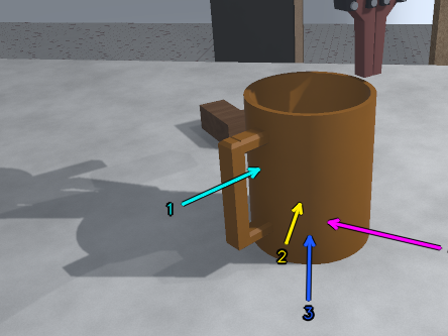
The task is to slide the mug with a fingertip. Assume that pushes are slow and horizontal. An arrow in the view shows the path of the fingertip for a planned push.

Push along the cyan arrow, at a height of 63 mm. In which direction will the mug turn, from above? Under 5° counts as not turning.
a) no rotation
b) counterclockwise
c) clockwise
a
